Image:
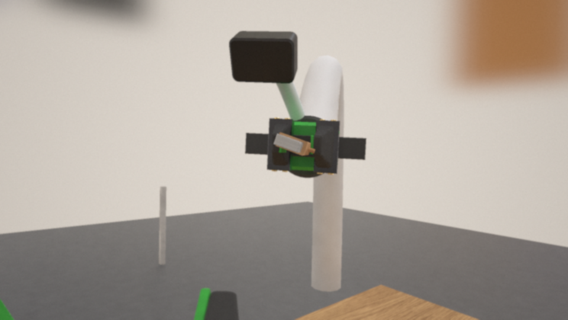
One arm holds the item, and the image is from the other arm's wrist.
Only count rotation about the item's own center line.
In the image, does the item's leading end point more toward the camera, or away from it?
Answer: Toward

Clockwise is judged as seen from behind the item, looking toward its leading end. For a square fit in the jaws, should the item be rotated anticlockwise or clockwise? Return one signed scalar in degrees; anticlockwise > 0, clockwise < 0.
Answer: -17
